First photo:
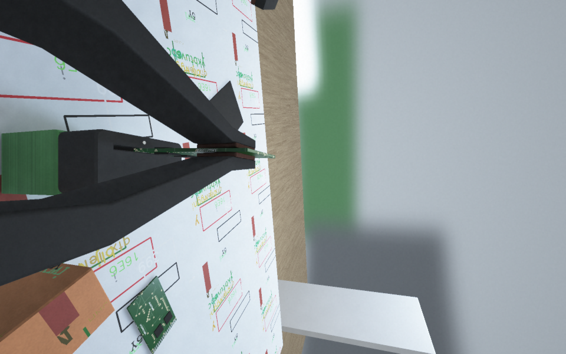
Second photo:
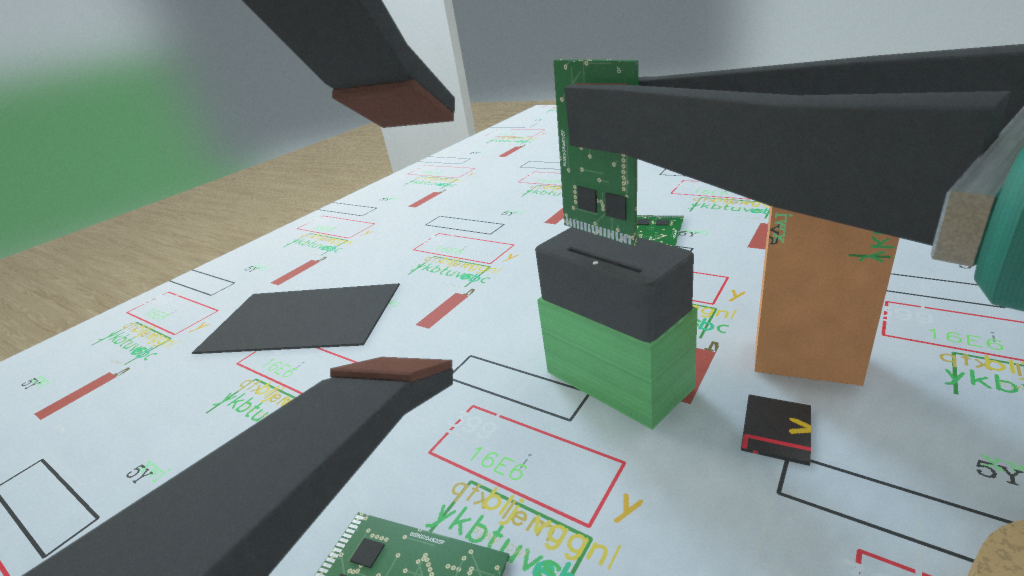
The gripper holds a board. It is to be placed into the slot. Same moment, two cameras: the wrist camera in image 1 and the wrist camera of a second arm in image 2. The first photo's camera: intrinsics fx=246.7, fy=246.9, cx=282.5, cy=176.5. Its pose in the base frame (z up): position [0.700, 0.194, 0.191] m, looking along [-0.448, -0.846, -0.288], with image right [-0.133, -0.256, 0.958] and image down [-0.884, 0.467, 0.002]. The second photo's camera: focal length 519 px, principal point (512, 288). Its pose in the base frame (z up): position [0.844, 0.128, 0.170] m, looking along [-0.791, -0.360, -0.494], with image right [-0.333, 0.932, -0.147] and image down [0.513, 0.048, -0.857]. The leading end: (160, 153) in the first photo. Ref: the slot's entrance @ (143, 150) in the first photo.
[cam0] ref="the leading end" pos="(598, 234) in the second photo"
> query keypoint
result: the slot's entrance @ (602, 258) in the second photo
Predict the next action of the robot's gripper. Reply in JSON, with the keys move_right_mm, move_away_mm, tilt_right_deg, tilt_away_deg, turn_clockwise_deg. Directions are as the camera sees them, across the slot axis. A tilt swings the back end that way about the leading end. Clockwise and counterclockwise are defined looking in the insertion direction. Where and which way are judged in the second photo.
{"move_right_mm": 1.1, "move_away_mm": -3.2, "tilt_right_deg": -2, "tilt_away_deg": 0, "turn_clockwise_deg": -1}
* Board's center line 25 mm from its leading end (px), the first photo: (196, 153)
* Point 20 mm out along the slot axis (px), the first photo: (172, 149)
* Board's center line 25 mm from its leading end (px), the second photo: (596, 174)
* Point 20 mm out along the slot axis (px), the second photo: (599, 212)
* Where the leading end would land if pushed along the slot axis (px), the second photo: (599, 255)
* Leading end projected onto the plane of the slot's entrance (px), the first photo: (147, 153)
